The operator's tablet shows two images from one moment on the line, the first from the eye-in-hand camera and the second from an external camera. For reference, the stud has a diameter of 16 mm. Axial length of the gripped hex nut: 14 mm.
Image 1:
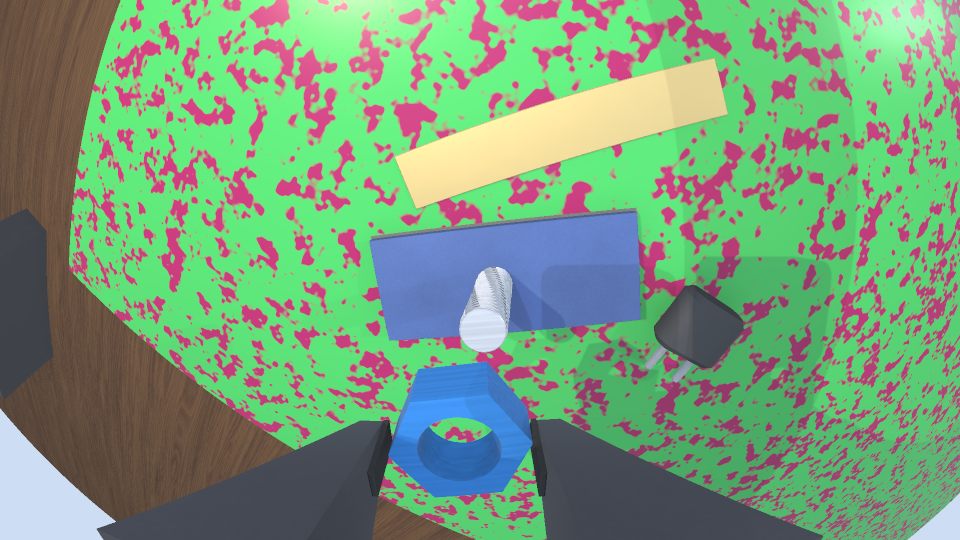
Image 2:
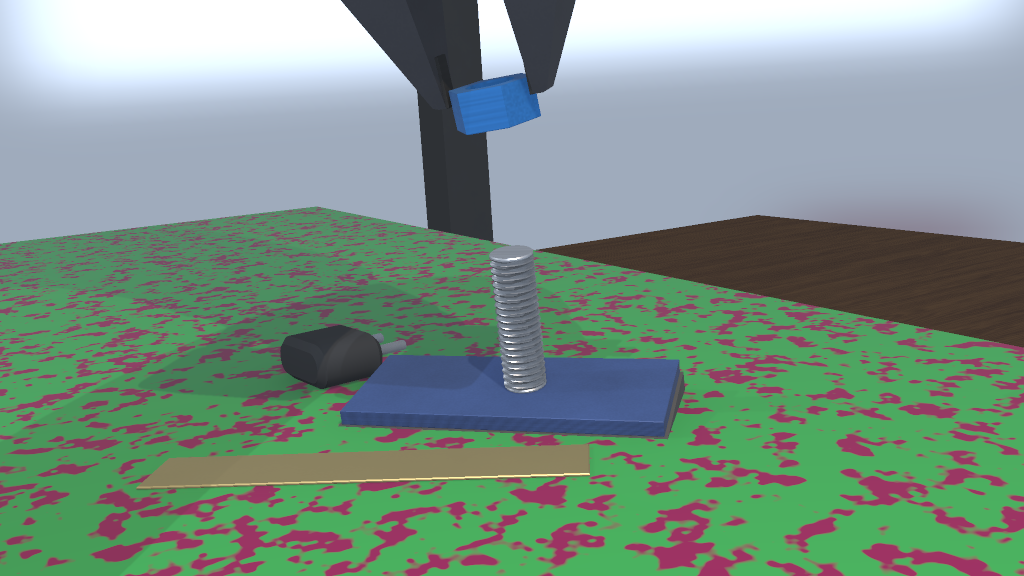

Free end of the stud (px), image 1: (482, 331)
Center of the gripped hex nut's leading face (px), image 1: (461, 413)
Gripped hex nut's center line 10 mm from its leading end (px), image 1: (459, 440)
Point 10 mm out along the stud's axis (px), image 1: (479, 345)
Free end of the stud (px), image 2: (511, 251)
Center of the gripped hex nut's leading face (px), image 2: (498, 123)
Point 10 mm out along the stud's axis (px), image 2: (507, 224)
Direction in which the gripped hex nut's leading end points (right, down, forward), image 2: [0.21, 0.93, 0.30]
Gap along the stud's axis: 44.7 mm
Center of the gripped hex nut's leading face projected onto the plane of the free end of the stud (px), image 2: (512, 251)
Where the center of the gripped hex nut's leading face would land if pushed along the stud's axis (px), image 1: (481, 333)

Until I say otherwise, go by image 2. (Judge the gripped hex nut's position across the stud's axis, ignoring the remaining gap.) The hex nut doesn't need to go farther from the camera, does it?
No, it doesn't.

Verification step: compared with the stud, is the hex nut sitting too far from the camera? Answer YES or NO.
YES

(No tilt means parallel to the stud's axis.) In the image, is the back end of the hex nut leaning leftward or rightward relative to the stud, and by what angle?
Leftward, 6°

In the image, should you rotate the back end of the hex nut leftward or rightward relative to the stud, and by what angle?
Rightward, 6°

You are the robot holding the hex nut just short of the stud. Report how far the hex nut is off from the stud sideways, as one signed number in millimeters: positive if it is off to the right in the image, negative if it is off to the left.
+0.7 mm

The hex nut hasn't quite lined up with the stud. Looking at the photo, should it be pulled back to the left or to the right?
It should be pulled back to the left.

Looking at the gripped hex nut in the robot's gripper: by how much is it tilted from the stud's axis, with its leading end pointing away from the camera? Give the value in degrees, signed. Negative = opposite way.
-2

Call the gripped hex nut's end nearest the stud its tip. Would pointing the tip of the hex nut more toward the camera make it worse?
Yes
